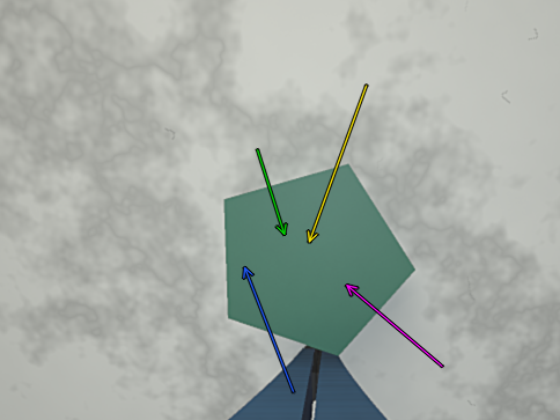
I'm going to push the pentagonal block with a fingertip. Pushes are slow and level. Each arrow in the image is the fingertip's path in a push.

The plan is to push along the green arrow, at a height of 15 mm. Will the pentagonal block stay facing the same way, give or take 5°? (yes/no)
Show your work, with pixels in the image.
The push goes from (257, 149) to (284, 234).
In the image, it goes mostly down.
The center of mass is at (314, 250). Projected to the push's height, it's at (315, 246).
The push's line passes left of the center of mass.
Pushing down, left of the center of mass, turns it counterclockwise.
Answer: no
